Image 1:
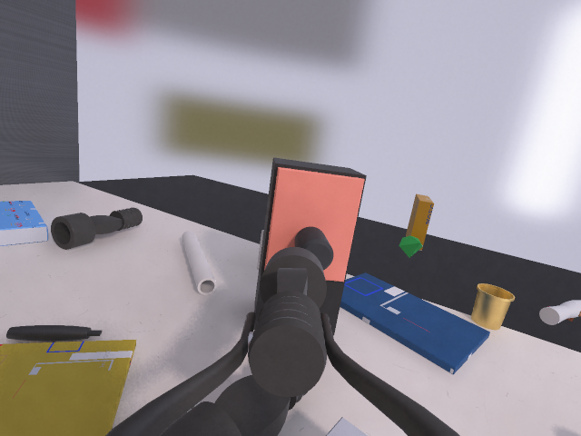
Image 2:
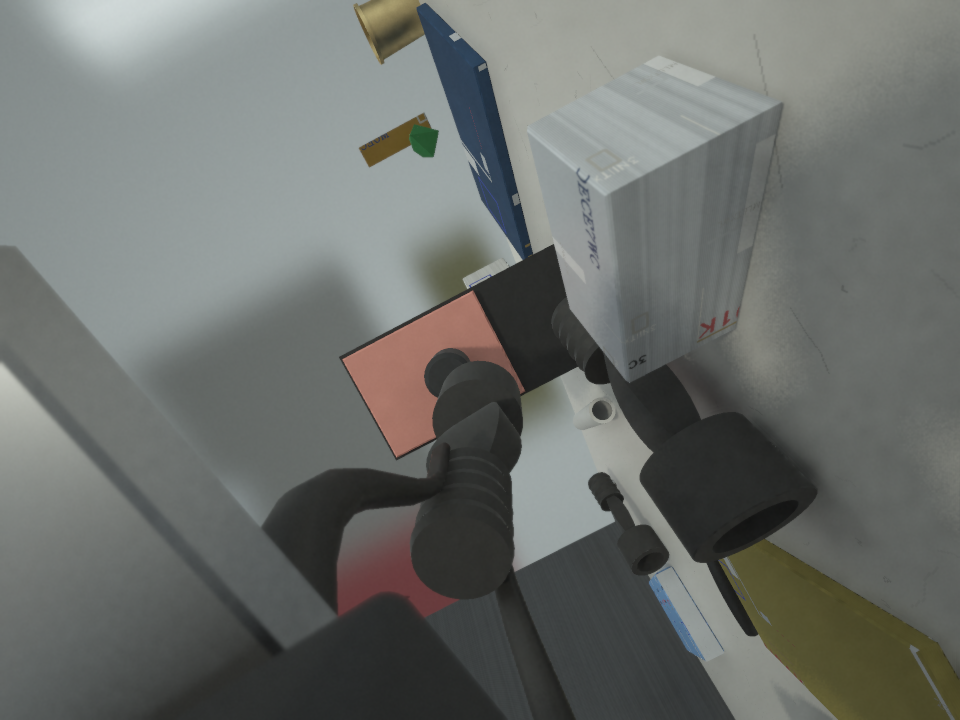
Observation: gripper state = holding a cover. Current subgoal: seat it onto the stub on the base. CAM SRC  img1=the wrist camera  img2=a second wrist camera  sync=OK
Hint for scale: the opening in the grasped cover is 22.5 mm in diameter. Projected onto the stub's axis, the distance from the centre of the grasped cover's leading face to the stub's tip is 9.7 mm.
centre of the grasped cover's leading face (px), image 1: [294, 275]
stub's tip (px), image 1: [316, 257]
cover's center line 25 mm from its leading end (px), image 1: [292, 290]
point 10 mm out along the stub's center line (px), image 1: [319, 264]
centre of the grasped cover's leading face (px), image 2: [480, 398]
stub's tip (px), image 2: [448, 377]
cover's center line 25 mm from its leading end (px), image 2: [476, 425]
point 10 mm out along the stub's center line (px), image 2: [447, 380]
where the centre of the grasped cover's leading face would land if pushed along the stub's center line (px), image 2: [479, 394]
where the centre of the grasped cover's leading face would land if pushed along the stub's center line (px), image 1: [292, 268]

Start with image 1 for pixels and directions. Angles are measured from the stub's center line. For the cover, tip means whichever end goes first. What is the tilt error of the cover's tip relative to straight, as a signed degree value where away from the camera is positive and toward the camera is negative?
+12°

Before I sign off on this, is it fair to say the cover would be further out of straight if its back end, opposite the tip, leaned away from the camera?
No

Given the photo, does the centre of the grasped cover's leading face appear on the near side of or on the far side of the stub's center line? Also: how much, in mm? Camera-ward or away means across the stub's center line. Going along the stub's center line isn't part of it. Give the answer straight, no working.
2.4 mm to the far side

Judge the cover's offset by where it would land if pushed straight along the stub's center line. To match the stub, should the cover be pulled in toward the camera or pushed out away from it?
Pulled in

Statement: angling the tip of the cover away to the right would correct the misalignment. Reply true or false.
false

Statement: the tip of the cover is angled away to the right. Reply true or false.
true

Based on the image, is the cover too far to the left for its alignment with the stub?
Yes

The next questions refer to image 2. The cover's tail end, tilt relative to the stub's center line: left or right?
left

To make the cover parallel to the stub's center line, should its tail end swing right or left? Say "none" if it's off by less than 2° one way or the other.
right
